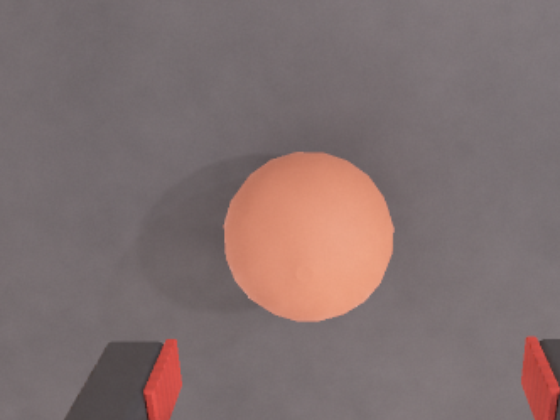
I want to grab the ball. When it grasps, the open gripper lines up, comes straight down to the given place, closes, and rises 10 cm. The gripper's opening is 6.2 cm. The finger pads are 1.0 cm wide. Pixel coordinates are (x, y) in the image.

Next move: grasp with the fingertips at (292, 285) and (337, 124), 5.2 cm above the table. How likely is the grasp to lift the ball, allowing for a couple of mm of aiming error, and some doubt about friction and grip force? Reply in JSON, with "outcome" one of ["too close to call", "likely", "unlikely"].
{"outcome": "unlikely"}
